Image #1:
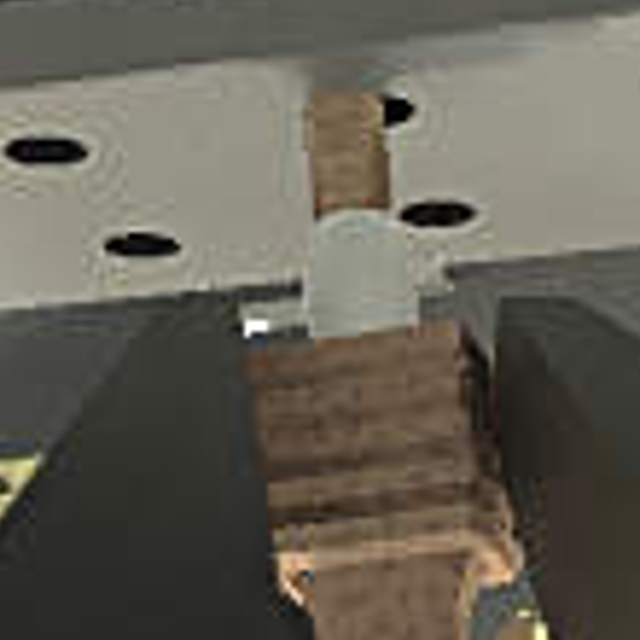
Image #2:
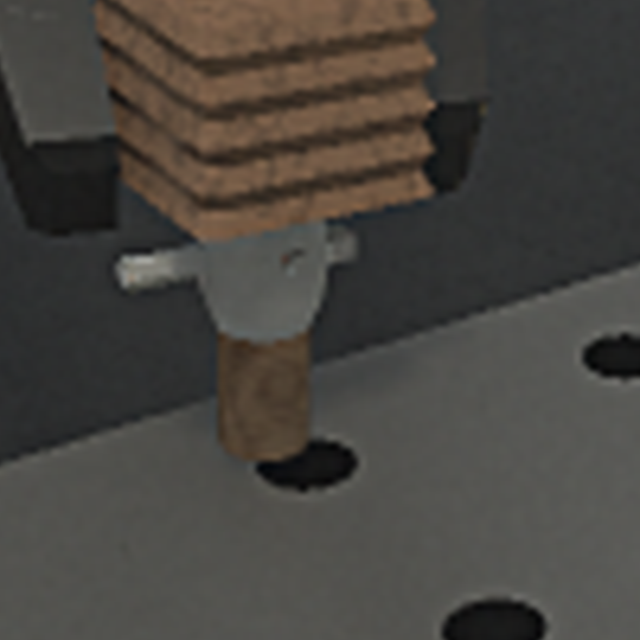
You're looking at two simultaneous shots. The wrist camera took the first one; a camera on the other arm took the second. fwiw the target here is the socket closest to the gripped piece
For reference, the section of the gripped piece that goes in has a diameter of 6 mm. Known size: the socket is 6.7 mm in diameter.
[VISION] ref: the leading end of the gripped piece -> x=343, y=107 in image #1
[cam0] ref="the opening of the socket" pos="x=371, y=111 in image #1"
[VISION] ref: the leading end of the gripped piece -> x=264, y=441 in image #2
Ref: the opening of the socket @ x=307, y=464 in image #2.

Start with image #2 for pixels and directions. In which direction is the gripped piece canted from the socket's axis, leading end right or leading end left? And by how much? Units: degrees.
3° left

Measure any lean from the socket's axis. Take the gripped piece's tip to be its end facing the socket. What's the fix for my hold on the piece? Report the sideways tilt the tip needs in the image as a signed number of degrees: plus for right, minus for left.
3°

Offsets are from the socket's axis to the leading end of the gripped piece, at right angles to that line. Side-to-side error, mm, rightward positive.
-2.8 mm

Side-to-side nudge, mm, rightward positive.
2.8 mm

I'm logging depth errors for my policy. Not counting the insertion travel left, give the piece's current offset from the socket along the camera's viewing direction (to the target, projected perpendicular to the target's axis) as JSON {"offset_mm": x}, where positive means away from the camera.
{"offset_mm": 2.2}

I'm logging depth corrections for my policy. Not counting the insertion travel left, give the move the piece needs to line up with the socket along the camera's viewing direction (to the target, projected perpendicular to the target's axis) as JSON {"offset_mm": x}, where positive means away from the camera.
{"offset_mm": -2.2}

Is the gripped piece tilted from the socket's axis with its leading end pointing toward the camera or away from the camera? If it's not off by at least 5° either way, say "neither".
neither
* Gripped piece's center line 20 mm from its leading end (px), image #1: x=367, y=361
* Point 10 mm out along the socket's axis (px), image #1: x=376, y=236
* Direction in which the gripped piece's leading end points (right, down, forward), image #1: [-0.05, -0.89, 0.45]
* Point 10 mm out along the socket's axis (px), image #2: x=300, y=342
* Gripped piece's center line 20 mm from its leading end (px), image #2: x=262, y=183
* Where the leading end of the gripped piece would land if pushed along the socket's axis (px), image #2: x=264, y=450
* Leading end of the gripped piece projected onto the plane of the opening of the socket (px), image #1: x=343, y=98
